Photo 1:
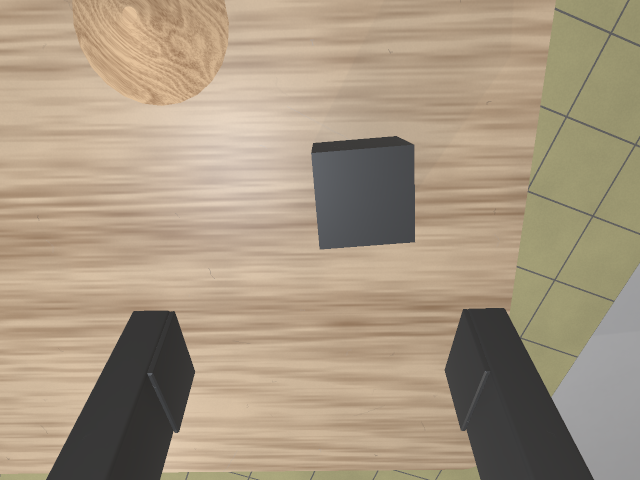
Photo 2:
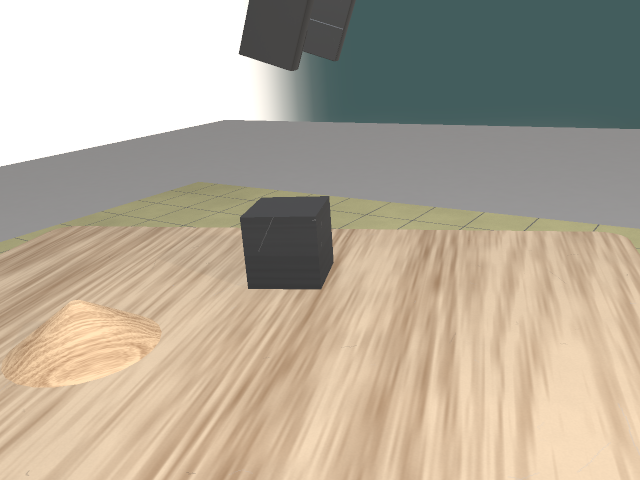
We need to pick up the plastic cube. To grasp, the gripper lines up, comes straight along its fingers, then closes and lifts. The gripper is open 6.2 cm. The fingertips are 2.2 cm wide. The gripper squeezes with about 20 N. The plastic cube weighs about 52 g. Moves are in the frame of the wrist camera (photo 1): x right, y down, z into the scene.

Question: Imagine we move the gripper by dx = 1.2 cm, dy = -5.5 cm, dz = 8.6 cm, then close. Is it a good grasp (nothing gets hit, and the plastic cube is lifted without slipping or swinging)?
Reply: Yes.

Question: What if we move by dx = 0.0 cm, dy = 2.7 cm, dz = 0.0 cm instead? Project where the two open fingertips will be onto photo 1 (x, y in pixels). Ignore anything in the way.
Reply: (186, 459) and (452, 457)

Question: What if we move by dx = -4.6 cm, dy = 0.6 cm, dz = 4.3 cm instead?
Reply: (92, 327) and (275, 326)

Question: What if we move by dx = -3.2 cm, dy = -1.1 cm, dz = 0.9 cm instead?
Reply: (71, 289) and (315, 287)

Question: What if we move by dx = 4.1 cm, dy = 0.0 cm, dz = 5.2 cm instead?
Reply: (346, 306) and (520, 305)

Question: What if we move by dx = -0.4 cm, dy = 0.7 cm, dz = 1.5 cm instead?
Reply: (191, 353) and (421, 351)

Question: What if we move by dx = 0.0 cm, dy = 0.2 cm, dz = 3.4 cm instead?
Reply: (221, 324) and (418, 322)
